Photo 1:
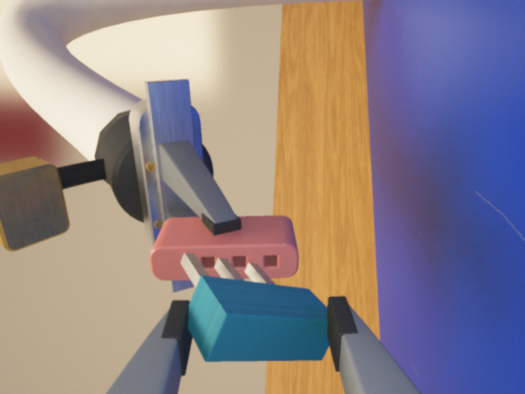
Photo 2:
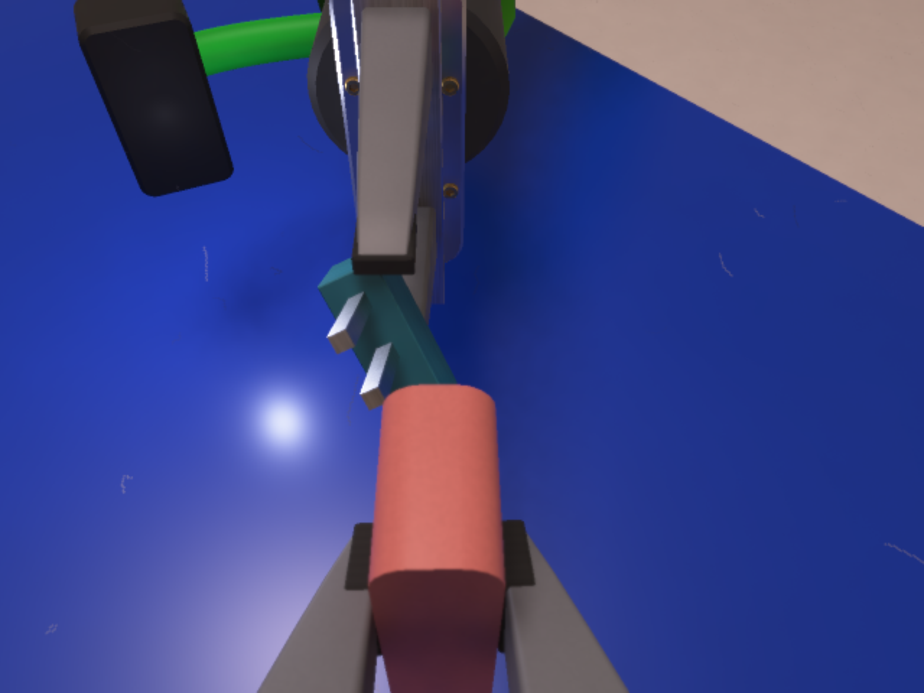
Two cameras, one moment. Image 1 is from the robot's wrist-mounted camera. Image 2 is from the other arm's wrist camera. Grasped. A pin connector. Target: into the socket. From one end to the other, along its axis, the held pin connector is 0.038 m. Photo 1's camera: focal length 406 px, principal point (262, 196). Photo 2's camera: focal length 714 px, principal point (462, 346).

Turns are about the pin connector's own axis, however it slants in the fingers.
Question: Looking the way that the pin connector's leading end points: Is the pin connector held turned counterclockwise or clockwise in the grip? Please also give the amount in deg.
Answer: 26° clockwise
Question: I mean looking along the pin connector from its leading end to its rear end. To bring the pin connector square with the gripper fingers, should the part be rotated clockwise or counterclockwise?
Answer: Clockwise
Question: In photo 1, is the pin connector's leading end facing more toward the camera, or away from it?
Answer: Away
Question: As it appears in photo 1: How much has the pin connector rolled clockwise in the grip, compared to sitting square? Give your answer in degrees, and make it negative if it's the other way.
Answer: +26
